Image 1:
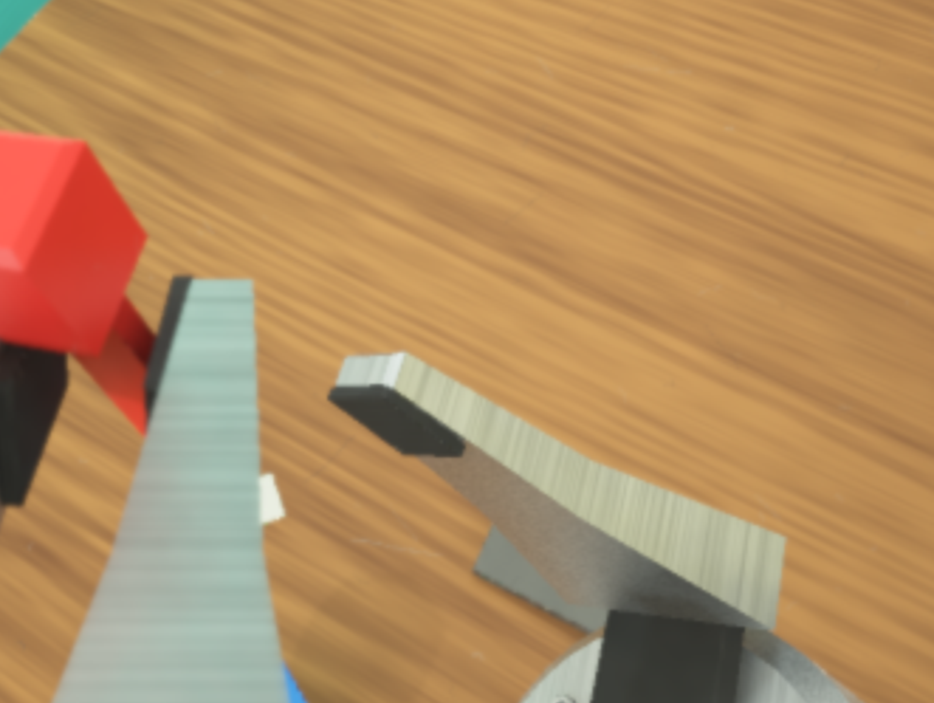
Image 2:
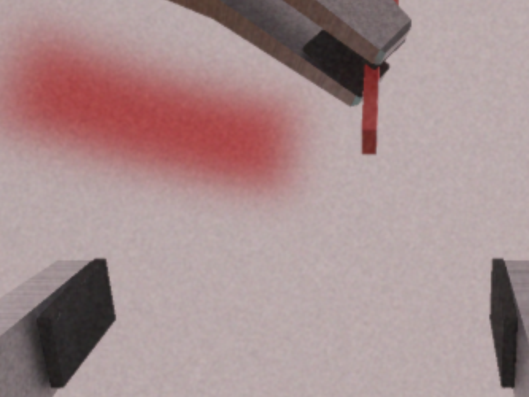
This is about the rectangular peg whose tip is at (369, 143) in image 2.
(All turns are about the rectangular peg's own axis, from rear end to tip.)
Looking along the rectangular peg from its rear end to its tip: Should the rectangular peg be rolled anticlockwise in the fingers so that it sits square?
yes
